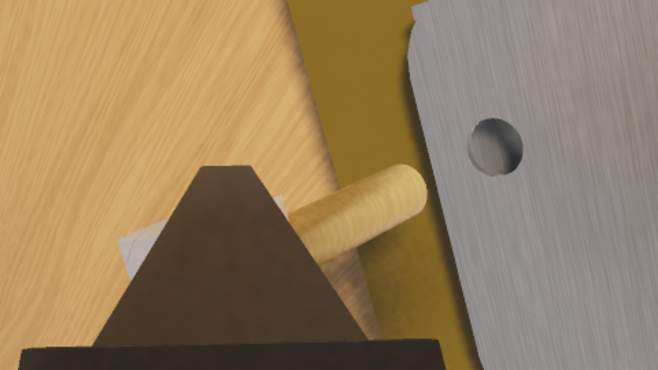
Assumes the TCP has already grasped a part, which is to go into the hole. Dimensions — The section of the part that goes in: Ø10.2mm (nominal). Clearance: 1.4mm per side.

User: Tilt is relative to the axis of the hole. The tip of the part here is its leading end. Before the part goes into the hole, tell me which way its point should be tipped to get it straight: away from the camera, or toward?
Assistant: Toward
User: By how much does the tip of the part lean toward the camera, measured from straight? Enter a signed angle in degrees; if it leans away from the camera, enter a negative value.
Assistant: -2°
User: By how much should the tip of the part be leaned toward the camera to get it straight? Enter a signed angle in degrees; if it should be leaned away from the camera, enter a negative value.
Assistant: 2°
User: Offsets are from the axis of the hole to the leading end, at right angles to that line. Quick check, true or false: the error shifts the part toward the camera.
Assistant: True
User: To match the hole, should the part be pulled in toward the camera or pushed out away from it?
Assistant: Pushed out
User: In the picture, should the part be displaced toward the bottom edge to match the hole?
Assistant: Yes
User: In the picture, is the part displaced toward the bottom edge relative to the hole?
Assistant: No
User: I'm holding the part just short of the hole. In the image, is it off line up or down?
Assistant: up
